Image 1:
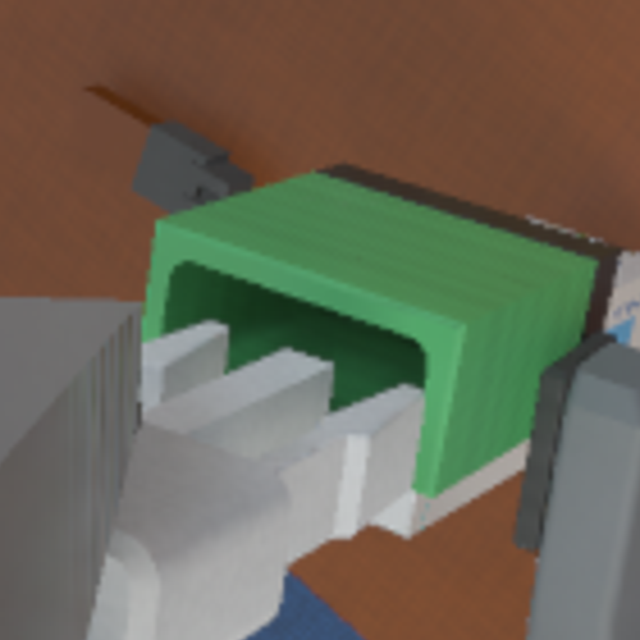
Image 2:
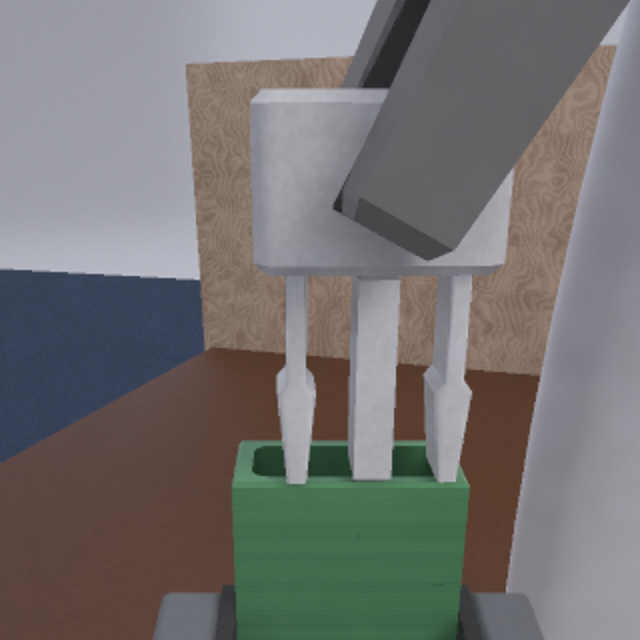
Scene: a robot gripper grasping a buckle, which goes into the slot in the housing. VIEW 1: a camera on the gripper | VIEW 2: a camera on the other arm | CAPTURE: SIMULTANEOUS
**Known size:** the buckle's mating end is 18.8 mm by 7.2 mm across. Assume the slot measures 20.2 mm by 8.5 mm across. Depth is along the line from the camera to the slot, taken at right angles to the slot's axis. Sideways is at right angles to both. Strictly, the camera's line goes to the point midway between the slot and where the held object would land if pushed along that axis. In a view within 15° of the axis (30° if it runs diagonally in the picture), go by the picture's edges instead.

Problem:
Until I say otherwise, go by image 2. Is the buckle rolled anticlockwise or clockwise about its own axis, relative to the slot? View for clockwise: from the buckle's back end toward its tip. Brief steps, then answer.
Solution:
Across its tip, its midline runs from [286, 470] to [449, 468]
Matched to the slot, that would run from [286, 469] to [449, 469]
So it's rolled about 2° anticlockwise
Answer: Anticlockwise

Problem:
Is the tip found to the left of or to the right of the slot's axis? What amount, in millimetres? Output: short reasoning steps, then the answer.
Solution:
Tip at [368, 469], slot at [347, 460]
Gap along the axis ≈ 0.2 mm
Pushed straight in, it lands at [368, 470]
Its miss has a component of 21.0 px to the right
Scale that way ≈ 9.51 px/mm
Offset = 21.0 / 9.51 = 2.2 mm
Answer: 2.2 mm right

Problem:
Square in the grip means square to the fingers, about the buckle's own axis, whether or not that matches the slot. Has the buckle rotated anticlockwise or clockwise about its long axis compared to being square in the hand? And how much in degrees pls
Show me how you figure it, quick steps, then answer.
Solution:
Across its tip, its midline runs from [286, 470] to [449, 468]
Square in the fingers, that would run from [287, 474] to [447, 464]
So it's rolled about 7° clockwise
Answer: 7° clockwise

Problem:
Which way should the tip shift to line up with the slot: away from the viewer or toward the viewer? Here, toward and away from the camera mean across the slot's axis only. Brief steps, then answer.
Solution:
Image 2: tip at [368, 469], slot at [347, 460]
Image 1: tip at [307, 405], slot at [288, 357]
Let g be the gap along the axis, d the offset away from image 2's camera, and s the offset to the right in image 2
s ≈ 2.2 mm
In image 2 it looks -0.9 mm out along the axis: 0.92 g + 0.38 d - 0.01 s = -0.9
In image 1 it looks 0.2 mm out along the axis: 0.56 g - 0.56 d - 0.61 s = 0.2
Solving: g = 0.1 mm, d = -2.6 mm
Answer: Away

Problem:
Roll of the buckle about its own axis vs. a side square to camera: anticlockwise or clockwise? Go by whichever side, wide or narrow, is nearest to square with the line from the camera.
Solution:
Anticlockwise
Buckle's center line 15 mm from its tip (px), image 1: [182, 466]
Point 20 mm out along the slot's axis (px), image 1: [114, 435]
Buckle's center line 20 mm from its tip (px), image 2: [375, 274]
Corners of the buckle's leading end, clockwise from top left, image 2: [286, 456], [443, 455], [456, 482], [287, 484]
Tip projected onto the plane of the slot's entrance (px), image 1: [308, 404]
